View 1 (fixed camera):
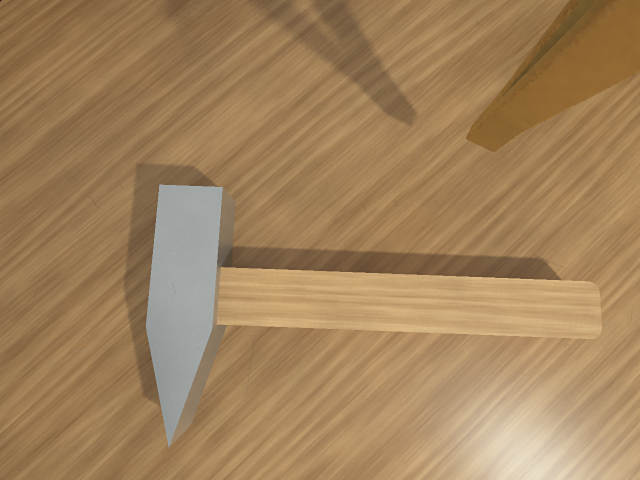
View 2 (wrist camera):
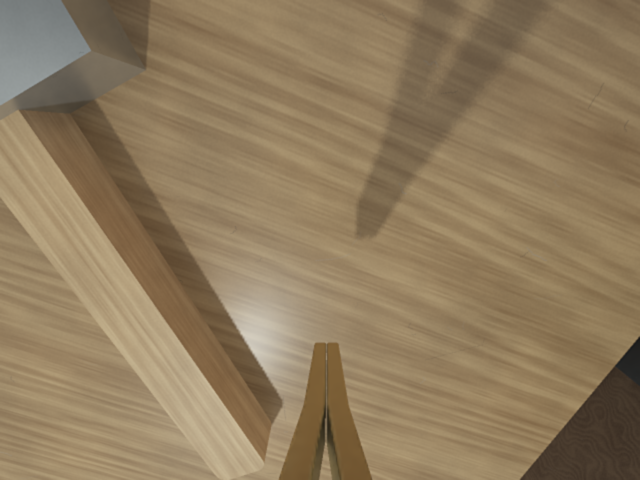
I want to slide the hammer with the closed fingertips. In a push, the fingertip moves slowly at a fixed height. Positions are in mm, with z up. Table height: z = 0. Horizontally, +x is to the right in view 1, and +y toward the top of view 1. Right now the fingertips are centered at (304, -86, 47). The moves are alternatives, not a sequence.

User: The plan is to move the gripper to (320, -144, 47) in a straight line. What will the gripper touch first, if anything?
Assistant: Nothing

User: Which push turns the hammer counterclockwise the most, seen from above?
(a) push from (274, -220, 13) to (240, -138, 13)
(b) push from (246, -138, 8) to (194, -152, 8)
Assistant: (a)

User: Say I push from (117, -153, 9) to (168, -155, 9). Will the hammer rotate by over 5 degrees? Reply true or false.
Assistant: false

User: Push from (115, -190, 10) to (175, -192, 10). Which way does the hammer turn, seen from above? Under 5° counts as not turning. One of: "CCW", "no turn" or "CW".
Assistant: CCW

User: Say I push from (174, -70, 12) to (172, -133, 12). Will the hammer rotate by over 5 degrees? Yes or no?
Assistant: No
